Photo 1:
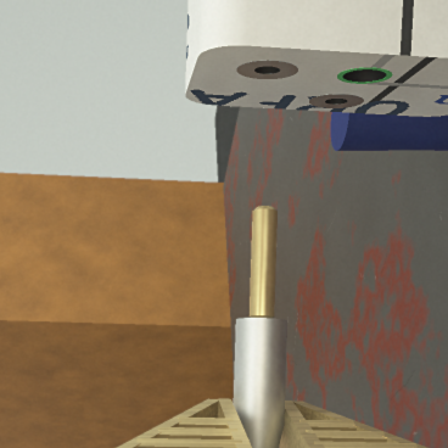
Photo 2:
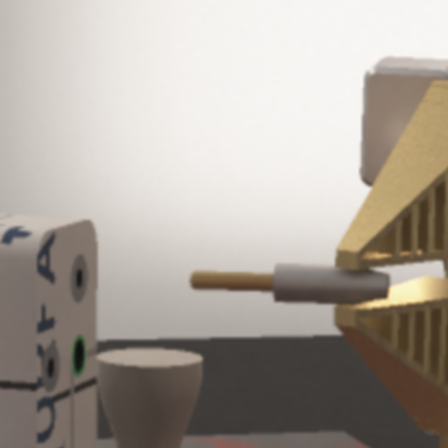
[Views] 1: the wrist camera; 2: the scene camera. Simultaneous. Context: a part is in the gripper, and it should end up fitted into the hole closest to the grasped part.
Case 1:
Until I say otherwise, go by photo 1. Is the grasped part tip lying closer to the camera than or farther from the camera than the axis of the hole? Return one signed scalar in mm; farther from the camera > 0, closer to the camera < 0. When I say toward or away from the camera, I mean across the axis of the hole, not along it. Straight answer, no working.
-5.1
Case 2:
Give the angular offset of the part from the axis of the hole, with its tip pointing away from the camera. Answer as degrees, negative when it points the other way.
6.1
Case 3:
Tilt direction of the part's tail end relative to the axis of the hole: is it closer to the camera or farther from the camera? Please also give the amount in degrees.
6.1 degrees closer
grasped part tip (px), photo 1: (265, 207)
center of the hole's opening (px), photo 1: (267, 70)
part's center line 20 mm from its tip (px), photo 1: (261, 332)
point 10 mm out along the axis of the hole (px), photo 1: (264, 132)
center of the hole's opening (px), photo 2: (79, 278)
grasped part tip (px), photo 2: (191, 280)
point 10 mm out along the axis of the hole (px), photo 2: (124, 281)
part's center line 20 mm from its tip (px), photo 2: (285, 283)
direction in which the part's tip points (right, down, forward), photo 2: [-0.98, -0.05, 0.18]
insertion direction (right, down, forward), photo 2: [-0.96, -0.09, 0.28]
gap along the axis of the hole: 23.0 mm
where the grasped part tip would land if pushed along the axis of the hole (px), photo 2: (87, 273)
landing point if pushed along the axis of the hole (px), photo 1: (271, 60)
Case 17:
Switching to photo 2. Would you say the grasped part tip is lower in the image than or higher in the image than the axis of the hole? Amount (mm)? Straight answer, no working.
1.1 mm higher
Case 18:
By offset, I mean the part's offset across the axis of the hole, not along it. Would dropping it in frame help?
Yes
